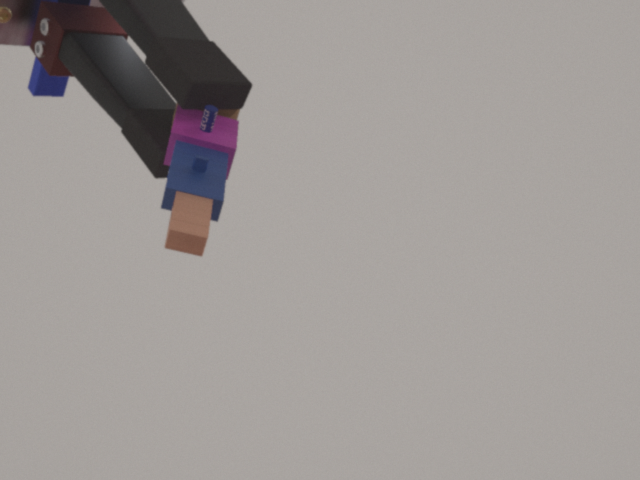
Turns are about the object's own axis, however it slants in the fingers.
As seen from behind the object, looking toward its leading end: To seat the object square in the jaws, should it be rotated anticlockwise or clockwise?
Anticlockwise
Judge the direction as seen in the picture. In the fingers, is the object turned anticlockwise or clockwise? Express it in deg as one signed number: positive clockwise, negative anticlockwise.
-6
